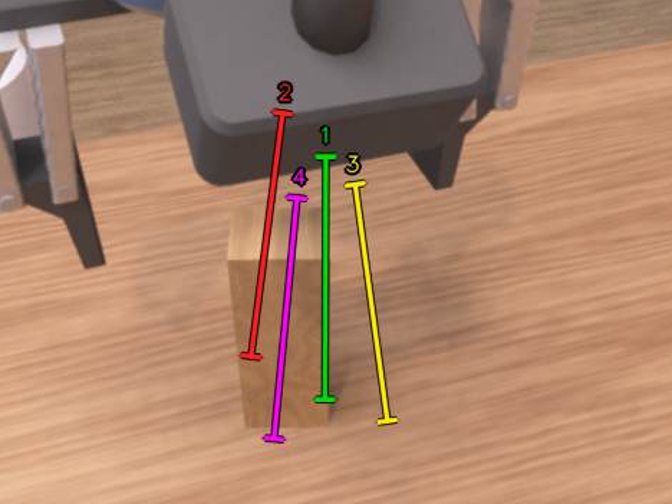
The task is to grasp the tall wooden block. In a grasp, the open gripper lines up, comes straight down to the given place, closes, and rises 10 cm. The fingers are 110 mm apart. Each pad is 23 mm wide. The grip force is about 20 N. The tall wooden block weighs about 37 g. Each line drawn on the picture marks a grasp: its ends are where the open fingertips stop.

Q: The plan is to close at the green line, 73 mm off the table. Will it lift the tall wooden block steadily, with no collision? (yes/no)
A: yes
